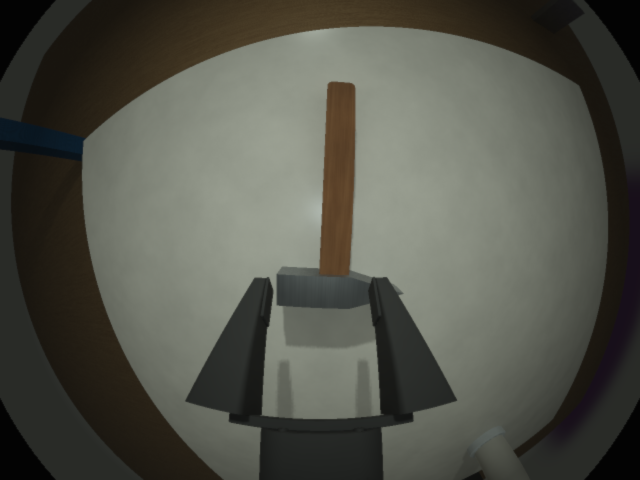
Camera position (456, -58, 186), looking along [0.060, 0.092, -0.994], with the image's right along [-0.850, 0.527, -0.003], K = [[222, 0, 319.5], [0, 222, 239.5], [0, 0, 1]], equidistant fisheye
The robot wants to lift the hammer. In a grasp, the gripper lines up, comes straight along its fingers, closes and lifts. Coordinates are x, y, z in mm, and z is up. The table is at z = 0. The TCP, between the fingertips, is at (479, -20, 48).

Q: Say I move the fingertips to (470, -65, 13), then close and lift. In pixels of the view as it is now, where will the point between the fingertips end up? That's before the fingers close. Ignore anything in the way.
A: (300, 217)

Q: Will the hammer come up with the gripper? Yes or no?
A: No

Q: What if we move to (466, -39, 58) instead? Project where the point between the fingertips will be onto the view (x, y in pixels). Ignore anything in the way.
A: (321, 252)

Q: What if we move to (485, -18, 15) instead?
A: (316, 278)
